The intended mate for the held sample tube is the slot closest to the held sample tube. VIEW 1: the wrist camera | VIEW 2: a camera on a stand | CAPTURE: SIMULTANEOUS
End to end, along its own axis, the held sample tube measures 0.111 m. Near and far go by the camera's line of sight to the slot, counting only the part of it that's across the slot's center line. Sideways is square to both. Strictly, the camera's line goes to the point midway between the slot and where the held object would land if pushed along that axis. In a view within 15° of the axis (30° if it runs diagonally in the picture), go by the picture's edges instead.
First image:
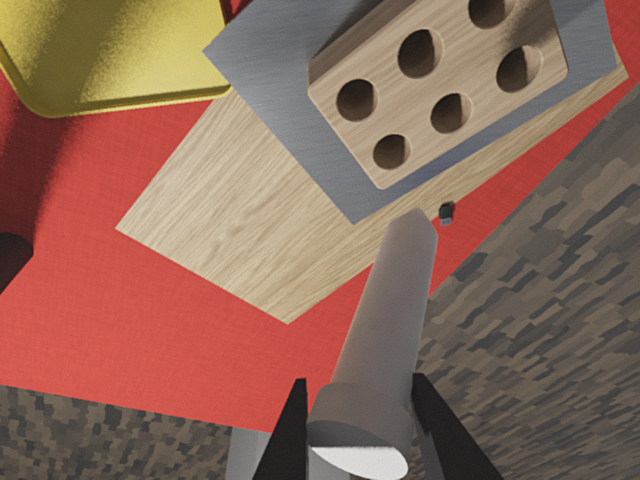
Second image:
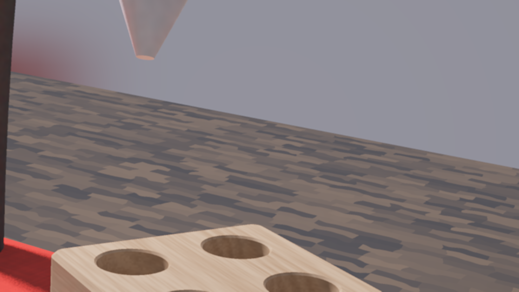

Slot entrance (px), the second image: (132, 261)
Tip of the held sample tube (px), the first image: (417, 212)
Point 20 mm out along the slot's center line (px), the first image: (398, 167)
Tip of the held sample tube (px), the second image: (145, 57)
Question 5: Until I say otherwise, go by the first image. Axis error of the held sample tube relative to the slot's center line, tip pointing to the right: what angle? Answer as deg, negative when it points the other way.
19
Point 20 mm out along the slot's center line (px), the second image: (135, 201)
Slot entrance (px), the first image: (392, 152)
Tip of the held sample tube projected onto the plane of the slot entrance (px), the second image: (135, 261)
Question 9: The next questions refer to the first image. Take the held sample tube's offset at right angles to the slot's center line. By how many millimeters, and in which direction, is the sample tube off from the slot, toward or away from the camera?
1 mm toward the camera
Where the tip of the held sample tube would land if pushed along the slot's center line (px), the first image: (391, 151)
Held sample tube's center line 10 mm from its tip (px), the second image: (148, 25)
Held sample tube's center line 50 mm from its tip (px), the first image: (398, 284)
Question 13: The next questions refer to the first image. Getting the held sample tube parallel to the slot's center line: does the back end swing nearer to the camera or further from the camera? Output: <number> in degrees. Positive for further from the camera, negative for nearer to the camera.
11
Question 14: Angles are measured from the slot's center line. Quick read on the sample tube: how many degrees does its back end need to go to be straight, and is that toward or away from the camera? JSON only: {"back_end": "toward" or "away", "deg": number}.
{"back_end": "away", "deg": 11}
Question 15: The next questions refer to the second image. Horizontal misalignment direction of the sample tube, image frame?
right
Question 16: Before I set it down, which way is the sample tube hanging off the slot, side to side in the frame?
Right
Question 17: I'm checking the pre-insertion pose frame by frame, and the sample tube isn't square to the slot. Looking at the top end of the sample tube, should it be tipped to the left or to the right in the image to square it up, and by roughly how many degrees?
To the left, about 4°
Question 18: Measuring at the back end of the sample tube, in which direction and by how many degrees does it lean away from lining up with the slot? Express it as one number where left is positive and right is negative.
-4°
